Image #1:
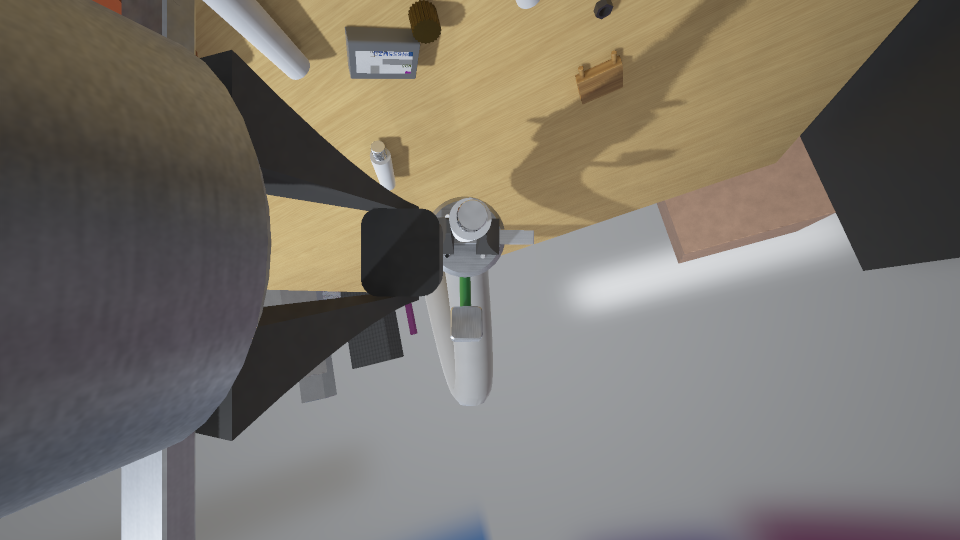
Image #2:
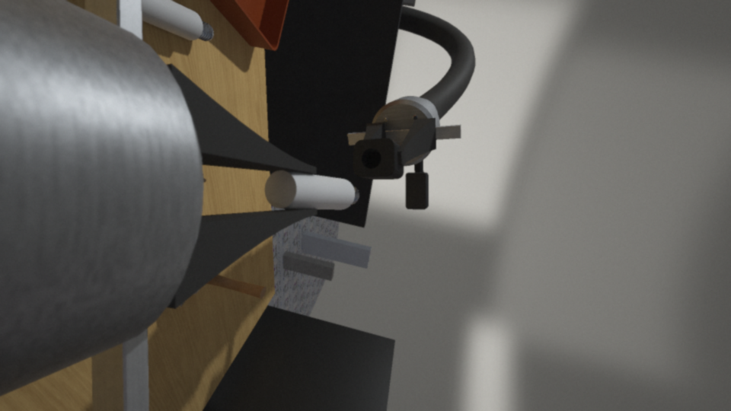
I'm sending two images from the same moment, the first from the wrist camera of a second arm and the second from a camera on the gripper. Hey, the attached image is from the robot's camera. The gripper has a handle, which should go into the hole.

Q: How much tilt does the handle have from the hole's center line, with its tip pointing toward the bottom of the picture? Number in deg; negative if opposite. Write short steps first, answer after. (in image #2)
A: Tip at (350, 195)
50 mm back along its center line: (320, 192)
If it were straight, that would be at (321, 194)
The difference has a component of 1.4 px toward the top of the picture
At about 1.52 px/mm, that's 1.4 / 1.52 = 0.9 mm
Its tail end leans asin(0.9 / 50) = 1° that way, so its tip points toward the bottom of the picture
Answer: 1
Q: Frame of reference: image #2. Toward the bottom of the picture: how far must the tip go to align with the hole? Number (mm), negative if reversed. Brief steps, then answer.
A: Tip at (350, 195), hole at (371, 158)
Gap along the axis ≈ 1.0 mm
Pushed straight in, it lands at (351, 195)
Its miss has a component of 39.8 px toward the bottom of the picture
Scale that way ≈ 1.22 px/mm
Offset = 39.8 / 1.22 = 32.6 mm
Answer: -32.6
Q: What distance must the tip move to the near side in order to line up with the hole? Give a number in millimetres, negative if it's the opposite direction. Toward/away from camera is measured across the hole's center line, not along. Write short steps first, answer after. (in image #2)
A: Tip at (350, 195), hole at (371, 158)
Gap along the axis ≈ 1.0 mm
Pushed straight in, it lands at (351, 195)
Its miss has a component of 12.4 px to the far side
Scale that way ≈ 1.14 px/mm
Offset = 12.4 / 1.14 = 10.9 mm
Answer: 10.9
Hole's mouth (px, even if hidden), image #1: (412, 249)
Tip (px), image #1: (472, 214)
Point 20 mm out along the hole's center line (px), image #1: (416, 250)
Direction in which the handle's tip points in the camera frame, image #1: [0.09, 0.00, -1.00]
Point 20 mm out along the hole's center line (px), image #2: (362, 154)
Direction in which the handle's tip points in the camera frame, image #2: [0.33, 0.02, 0.94]
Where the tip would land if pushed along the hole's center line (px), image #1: (472, 214)
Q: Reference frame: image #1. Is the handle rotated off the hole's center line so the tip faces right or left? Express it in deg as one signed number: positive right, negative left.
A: 1
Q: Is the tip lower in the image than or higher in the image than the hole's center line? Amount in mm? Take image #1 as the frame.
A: Higher, 17.4 mm
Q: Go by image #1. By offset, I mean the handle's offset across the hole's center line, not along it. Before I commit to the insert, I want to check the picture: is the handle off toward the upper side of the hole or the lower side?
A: It's off toward the upper side in the picture.
